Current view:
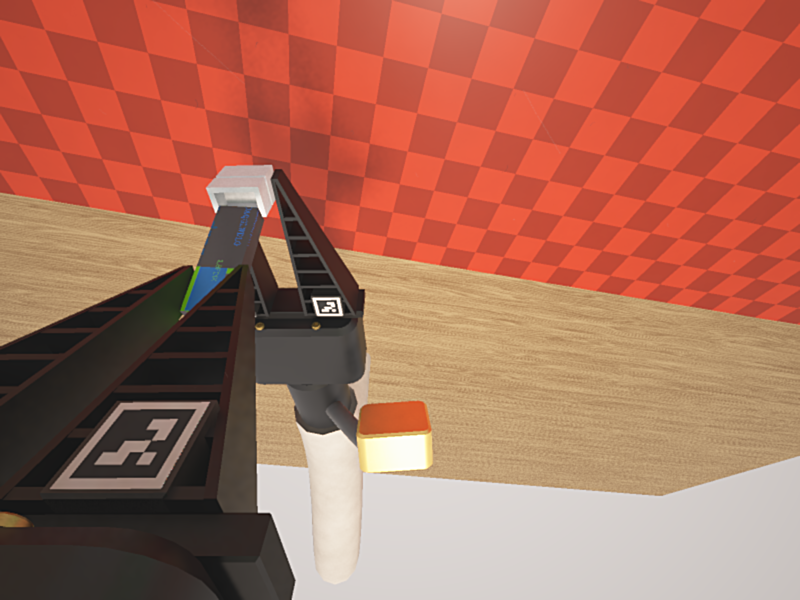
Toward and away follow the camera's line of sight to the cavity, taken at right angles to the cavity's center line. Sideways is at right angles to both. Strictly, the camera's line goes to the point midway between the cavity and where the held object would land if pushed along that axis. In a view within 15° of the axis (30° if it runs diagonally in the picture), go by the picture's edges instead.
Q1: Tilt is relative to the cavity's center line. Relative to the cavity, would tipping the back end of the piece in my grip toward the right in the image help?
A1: No
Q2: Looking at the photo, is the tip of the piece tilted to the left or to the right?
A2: To the left.
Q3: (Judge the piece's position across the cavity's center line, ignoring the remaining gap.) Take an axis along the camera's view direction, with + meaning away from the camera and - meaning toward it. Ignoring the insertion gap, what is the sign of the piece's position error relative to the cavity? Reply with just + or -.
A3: -
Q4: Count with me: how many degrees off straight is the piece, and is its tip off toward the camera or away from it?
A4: 17.4 degrees, toward the camera.
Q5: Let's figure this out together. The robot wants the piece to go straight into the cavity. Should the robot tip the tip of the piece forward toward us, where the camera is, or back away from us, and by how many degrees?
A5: Back away from us, 17.4 degrees.
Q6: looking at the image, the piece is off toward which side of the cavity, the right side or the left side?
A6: the right side
